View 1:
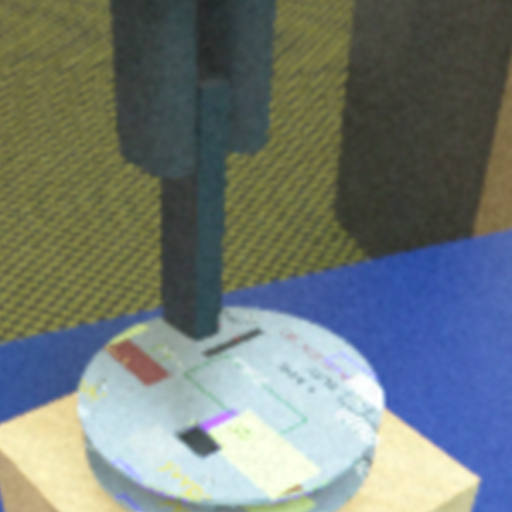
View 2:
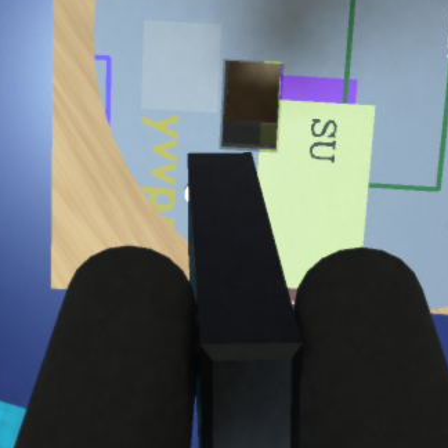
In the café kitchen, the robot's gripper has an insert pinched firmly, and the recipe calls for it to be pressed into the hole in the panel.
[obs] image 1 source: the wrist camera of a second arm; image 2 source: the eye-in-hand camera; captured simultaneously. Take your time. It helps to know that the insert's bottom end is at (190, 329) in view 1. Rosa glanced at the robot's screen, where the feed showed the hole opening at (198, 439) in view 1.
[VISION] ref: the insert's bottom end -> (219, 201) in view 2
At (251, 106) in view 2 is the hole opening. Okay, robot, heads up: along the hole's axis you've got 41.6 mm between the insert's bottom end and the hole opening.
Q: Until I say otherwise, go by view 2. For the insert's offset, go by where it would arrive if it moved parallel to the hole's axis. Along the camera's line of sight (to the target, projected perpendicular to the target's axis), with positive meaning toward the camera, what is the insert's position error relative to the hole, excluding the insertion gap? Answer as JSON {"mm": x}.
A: {"mm": -2}

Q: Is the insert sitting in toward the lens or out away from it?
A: out

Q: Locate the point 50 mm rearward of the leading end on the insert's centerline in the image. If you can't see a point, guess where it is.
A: (242, 359)

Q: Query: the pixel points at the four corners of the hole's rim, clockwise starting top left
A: (225, 60), (281, 64), (276, 150), (221, 147)

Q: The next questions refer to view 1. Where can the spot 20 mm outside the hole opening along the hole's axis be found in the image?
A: (197, 386)

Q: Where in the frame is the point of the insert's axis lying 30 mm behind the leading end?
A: (192, 219)

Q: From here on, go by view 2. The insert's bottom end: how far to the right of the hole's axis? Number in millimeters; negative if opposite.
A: -3

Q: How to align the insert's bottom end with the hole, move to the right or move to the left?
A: Right

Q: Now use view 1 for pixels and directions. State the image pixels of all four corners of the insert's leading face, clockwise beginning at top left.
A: (166, 323), (185, 317), (214, 335), (195, 342)

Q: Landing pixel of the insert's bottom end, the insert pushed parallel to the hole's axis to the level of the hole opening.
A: (194, 446)

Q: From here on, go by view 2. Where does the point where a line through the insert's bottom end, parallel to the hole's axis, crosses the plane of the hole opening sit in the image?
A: (232, 115)

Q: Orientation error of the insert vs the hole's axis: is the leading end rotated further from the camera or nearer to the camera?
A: Further

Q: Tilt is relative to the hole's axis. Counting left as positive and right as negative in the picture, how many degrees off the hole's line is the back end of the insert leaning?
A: -5.2°

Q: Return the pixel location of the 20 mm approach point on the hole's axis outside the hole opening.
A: (247, 142)

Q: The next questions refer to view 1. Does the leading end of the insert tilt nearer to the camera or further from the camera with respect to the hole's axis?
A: Nearer

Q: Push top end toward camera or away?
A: toward
